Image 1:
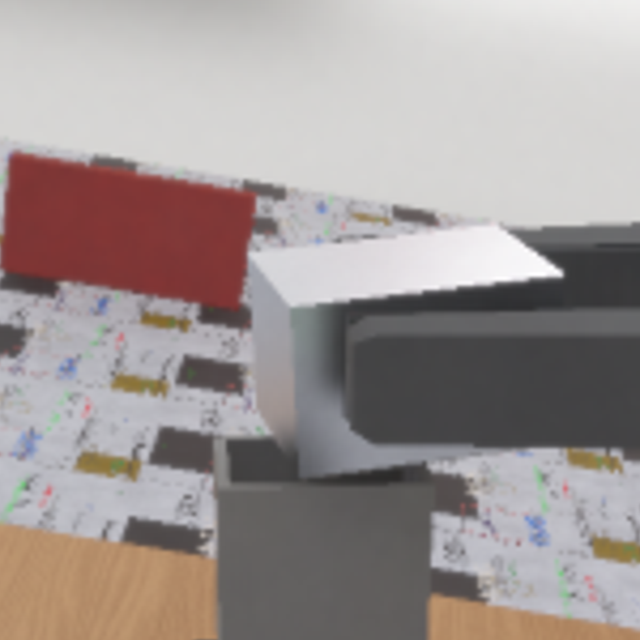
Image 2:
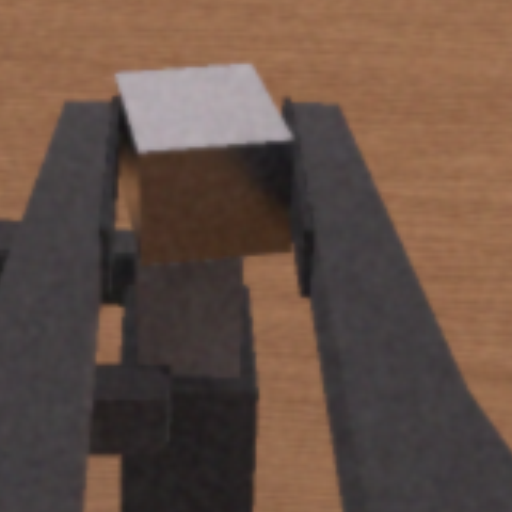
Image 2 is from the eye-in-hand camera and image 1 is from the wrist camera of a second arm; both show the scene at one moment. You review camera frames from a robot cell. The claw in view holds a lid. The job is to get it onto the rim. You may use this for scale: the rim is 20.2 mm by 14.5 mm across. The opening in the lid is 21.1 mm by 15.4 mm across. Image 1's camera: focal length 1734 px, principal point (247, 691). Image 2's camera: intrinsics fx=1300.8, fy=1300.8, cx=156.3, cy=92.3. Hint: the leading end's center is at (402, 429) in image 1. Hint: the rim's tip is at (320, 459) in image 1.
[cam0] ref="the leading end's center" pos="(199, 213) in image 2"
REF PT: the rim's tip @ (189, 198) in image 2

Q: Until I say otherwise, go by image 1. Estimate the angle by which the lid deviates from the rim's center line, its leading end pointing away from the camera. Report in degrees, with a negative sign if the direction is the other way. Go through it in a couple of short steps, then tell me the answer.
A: Leading end at (402, 429)
10 mm back along its center line: (400, 327)
If it were straight, that would be at (406, 326)
The difference has a component of 0.8 px toward the camera
At about 2.97 px/mm, that's 0.8 / 2.97 = 0.3 mm
Its tail end leans asin(0.3 / 10) = 2° that way, so its leading end points away from the camera
So: 2
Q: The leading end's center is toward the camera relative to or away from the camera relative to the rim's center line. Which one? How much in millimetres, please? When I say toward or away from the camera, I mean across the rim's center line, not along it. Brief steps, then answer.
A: Image 1: leading end at (402, 429), rim at (320, 459)
Image 2: leading end at (199, 213), rim at (189, 198)
Let g be the gap along the axis, d the offset away from image 1's camera, and s the offset to the right in image 1
s ≈ 7.8 mm
In image 1 it looks 3.0 mm out along the axis: 0.94 g + 0.34 d - 0.01 s = 3.0
In image 2 it looks 1.4 mm across the axis (right is positive): 1.0 d - 0.09 s = 1.4
Solving: g = 2.5 mm, d = 2.1 mm
So: 2.1 mm away
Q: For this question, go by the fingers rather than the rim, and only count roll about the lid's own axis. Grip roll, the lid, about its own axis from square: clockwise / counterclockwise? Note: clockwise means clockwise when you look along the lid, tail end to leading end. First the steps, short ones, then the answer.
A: Across its leading end, its midline runs from (277, 445) to (525, 413)
Square in the fingers, that would run from (274, 438) to (530, 419)
So it's rolled about 9° counterclockwise
So: counterclockwise
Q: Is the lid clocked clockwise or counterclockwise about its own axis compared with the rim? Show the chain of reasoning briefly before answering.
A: Across its leading end, its midline runs from (277, 445) to (525, 413)
Matched to the rim, that would run from (274, 438) to (530, 419)
So it's rolled about 9° counterclockwise
So: counterclockwise
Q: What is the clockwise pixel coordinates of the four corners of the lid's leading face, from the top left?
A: (257, 413), (494, 382), (559, 446), (299, 481)
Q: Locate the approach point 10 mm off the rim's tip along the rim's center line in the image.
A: (321, 357)
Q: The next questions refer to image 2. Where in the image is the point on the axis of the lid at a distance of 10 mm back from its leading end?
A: (199, 146)
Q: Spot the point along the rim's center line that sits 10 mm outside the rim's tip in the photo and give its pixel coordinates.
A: (190, 135)
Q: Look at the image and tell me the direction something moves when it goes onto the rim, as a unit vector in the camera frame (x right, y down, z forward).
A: [0.00, 0.89, 0.45]
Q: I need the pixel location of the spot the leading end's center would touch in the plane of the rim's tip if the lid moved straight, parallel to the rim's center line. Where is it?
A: (199, 229)
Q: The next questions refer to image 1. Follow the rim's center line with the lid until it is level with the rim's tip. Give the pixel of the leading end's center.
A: (401, 453)
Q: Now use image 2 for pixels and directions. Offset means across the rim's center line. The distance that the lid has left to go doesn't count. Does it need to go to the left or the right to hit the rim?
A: left
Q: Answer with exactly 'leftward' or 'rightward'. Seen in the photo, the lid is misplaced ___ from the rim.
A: rightward
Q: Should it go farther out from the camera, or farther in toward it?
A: Farther out from the camera, 8.0 mm.
